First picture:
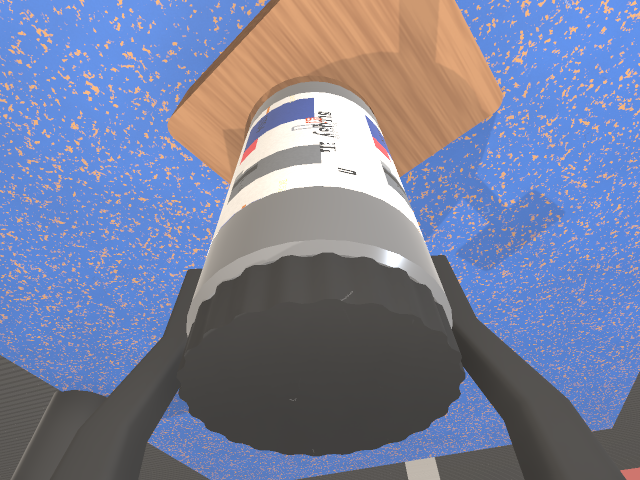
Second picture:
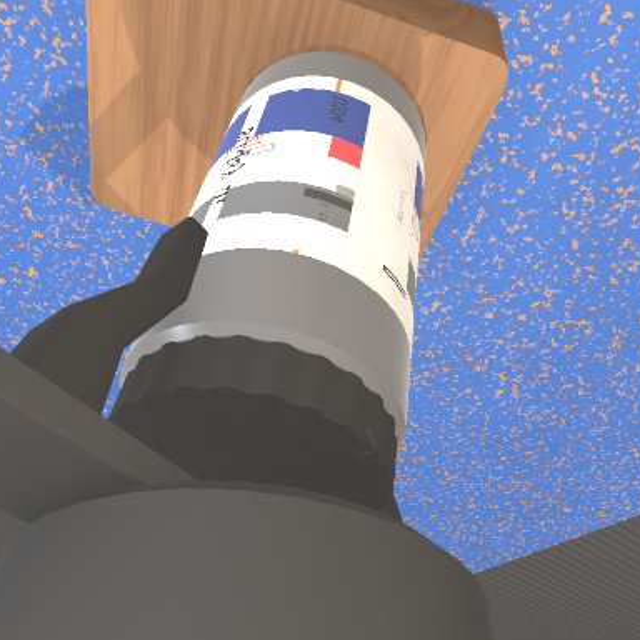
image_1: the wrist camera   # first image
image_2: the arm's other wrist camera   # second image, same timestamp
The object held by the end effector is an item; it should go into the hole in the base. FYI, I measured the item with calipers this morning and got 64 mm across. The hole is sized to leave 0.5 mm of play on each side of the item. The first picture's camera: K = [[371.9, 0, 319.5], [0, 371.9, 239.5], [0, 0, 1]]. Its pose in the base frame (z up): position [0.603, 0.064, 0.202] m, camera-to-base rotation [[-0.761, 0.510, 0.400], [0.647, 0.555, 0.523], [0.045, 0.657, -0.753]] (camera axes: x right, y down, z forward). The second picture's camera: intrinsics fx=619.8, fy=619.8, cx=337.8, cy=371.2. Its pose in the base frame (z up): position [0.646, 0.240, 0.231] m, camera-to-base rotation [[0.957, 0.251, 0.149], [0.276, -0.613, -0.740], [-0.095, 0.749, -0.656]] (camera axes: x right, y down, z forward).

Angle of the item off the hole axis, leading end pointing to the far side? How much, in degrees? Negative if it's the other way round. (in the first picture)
3

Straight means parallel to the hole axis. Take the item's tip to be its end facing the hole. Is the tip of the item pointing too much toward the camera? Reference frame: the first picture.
No
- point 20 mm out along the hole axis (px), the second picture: [323, 178]
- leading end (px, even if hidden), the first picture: [314, 150]
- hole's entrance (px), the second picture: [330, 146]
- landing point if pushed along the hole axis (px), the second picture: [330, 142]

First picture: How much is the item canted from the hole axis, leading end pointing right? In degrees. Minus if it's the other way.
1
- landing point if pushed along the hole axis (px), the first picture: [314, 147]
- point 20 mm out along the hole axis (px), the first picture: [313, 166]
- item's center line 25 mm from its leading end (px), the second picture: [318, 191]
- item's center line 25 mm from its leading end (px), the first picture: [315, 175]
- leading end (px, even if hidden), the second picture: [329, 146]
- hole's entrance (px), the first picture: [312, 145]

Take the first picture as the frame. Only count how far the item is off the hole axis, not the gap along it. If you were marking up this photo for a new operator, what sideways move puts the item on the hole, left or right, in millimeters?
Left, 1.0 mm

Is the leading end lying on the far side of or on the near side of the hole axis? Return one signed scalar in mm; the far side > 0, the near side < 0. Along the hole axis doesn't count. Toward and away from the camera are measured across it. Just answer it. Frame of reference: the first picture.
1.0

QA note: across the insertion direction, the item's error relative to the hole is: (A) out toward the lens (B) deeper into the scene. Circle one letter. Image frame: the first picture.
B
